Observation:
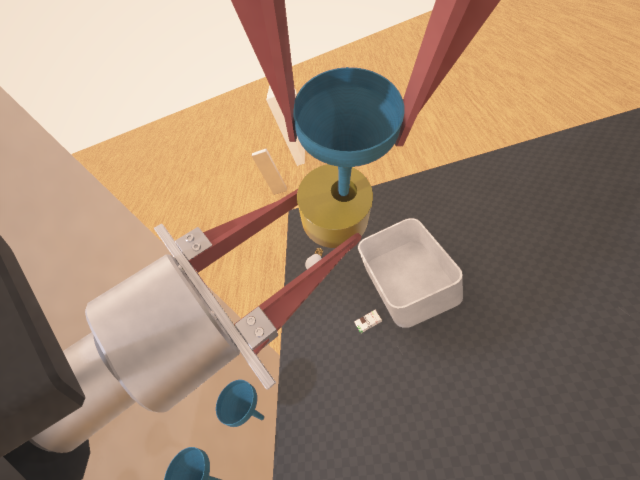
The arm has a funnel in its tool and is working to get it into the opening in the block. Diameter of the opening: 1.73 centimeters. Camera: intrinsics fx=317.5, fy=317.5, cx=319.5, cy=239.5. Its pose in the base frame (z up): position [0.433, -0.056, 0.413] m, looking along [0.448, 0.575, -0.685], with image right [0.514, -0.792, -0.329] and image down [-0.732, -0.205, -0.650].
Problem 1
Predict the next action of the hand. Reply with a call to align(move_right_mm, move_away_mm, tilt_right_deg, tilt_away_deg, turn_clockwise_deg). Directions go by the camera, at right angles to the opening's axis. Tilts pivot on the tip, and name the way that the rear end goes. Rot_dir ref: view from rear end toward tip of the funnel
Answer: align(0.1, 1.7, 0, 0, 0)
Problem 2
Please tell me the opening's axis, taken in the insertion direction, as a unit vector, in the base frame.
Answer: [0.16, 0.42, -0.89]
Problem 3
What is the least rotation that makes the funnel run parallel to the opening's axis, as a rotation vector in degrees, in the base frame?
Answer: [0, 0, 0]
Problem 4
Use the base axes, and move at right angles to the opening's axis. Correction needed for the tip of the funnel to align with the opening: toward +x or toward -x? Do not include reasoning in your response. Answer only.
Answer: +x
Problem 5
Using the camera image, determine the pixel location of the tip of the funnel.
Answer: (343, 191)
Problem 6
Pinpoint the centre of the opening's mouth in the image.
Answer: (343, 190)
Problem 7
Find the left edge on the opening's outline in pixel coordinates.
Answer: (330, 189)
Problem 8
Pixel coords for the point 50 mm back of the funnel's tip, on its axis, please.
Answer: (346, 139)
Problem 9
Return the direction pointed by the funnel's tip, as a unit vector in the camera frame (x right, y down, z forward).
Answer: [0.04, 0.38, 0.93]
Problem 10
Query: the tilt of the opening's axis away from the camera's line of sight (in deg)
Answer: 31 deg
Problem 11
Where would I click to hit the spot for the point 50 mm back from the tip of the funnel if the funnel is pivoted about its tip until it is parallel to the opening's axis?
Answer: (346, 140)
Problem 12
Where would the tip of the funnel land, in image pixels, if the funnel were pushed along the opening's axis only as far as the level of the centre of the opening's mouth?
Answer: (343, 192)
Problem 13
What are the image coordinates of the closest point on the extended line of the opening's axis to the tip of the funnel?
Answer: (344, 189)
